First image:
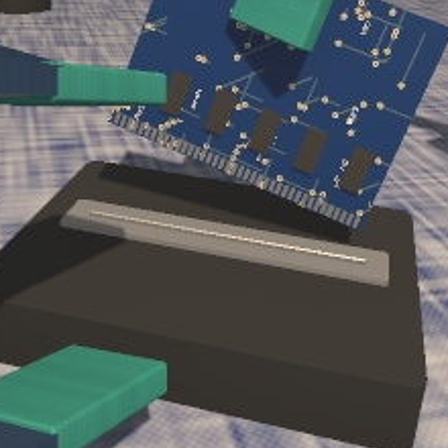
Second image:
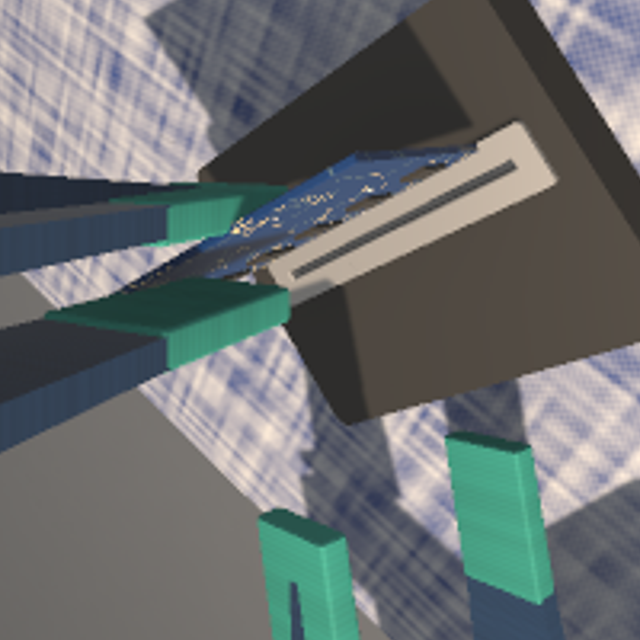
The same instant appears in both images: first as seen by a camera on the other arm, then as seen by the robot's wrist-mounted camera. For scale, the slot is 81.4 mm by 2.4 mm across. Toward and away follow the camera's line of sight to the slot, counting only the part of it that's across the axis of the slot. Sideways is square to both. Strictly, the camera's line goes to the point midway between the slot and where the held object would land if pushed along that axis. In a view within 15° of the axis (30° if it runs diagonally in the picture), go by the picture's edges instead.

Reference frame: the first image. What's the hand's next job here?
Tilt the held module's tail end 17 deg left and 9 deg to the near side, pivoting on its leading end. Shift the held module 1 mm left and 8 mm to the near side. Then guide it straight in.
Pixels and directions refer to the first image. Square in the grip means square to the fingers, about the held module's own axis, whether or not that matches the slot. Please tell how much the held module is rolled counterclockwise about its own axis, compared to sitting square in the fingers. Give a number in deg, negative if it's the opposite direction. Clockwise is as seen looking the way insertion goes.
28
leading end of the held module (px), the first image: (230, 174)
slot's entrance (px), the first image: (221, 236)
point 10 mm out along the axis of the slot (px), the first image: (224, 206)
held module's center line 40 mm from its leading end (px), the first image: (283, 48)
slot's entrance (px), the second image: (388, 227)
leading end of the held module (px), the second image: (335, 224)
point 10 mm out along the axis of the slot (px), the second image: (367, 243)
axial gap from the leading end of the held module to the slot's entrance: 16 mm
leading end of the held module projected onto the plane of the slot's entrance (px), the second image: (370, 200)
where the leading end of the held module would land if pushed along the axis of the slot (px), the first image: (226, 223)
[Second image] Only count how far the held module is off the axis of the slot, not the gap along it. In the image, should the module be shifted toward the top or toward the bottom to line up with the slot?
Toward the bottom
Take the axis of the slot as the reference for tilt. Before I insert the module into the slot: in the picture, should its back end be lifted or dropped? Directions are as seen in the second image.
Dropped
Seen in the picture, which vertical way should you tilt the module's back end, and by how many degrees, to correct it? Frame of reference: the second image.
Down, 9°
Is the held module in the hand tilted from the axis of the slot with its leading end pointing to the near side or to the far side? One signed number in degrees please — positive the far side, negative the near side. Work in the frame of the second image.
17
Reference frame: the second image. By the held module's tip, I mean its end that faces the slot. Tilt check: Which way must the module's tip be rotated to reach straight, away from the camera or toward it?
The tip must be rotated 17° toward the camera.
